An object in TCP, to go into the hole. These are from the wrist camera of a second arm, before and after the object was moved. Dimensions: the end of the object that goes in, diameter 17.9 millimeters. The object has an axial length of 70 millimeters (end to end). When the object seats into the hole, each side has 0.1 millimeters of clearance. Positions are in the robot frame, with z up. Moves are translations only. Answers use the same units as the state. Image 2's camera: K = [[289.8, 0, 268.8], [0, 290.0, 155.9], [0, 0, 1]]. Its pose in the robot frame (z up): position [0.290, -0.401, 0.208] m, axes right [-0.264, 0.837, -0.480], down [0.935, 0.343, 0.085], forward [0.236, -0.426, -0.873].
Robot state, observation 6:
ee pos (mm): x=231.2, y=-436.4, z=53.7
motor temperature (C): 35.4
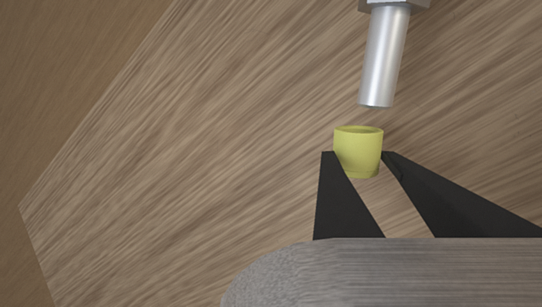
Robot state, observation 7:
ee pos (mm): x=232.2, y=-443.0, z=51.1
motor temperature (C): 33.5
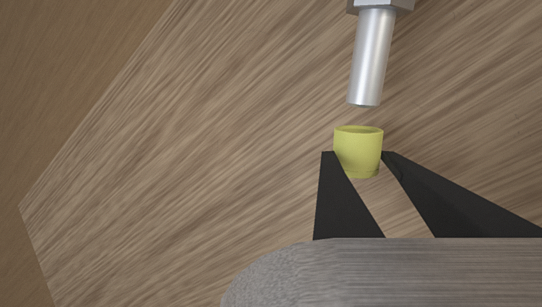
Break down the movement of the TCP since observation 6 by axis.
x=1.0, y=-6.6, z=-2.6
